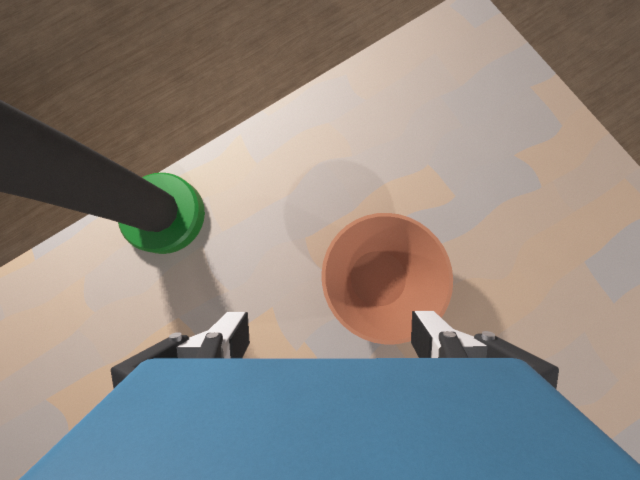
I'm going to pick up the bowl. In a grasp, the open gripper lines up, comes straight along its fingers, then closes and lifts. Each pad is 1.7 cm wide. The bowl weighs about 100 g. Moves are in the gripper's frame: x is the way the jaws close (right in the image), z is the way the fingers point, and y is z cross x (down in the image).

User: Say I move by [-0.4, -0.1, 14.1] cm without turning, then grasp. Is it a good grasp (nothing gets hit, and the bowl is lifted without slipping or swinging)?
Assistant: No

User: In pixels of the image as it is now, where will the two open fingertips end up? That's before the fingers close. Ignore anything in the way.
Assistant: [282, 258] and [366, 257]

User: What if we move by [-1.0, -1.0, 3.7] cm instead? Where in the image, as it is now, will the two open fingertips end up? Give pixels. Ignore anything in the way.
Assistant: [247, 284] and [379, 283]

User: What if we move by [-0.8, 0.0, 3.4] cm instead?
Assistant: [250, 301] and [382, 300]
